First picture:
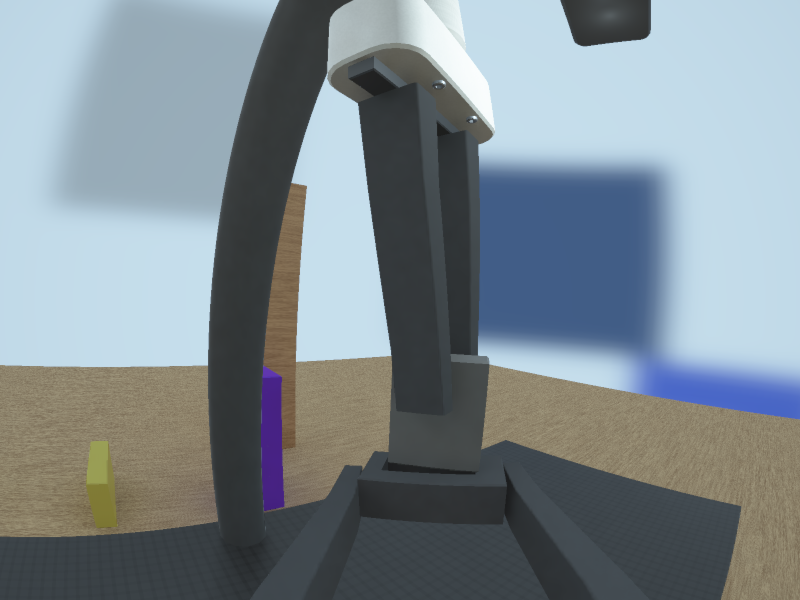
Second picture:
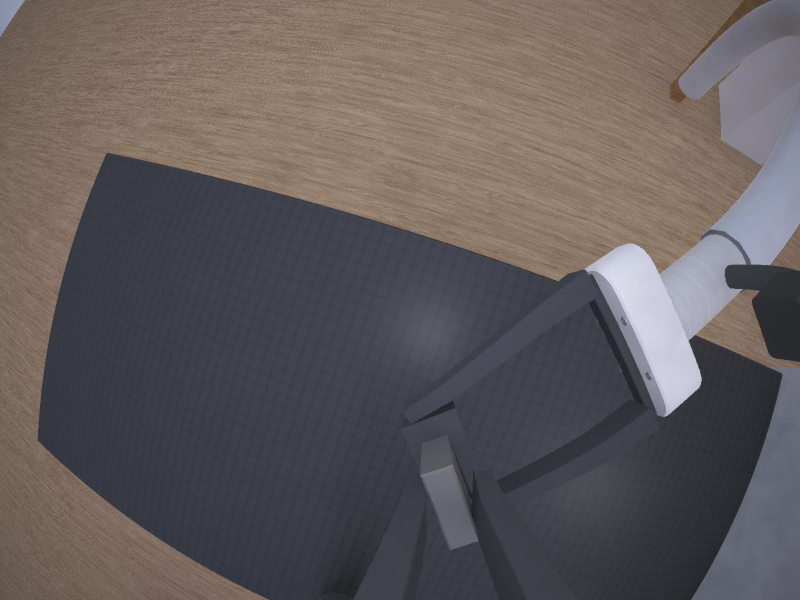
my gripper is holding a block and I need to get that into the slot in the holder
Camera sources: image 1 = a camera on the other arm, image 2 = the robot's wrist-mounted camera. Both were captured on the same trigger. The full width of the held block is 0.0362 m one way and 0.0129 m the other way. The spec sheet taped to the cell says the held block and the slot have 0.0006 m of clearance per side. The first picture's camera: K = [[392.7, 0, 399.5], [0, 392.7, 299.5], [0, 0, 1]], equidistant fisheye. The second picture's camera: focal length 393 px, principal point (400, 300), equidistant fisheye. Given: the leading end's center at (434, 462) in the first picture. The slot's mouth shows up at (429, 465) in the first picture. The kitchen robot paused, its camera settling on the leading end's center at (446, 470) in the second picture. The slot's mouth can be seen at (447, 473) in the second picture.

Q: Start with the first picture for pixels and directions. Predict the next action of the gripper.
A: Tilt the block's back end 3 degrees to the left, pivoting on its leading end. Twist it 3 degrees anticlockwise, as seen from its back end. Move the block 2 mm to the left. Then guide it straight in.
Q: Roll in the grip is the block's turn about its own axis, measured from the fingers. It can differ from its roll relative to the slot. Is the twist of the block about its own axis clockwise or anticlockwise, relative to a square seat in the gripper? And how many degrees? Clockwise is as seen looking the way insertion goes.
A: 19 degrees anticlockwise
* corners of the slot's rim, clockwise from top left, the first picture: (388, 456), (474, 460), (475, 474), (381, 470)
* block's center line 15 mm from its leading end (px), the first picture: (437, 429)
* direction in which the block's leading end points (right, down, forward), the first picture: [-0.05, 1.00, 0.03]
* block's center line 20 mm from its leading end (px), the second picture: (448, 486)
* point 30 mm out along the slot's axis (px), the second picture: (452, 500)
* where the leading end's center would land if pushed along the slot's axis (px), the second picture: (446, 469)
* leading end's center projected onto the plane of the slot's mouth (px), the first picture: (434, 465)
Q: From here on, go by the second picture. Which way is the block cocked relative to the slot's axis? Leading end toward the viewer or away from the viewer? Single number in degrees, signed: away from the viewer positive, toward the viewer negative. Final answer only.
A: +3
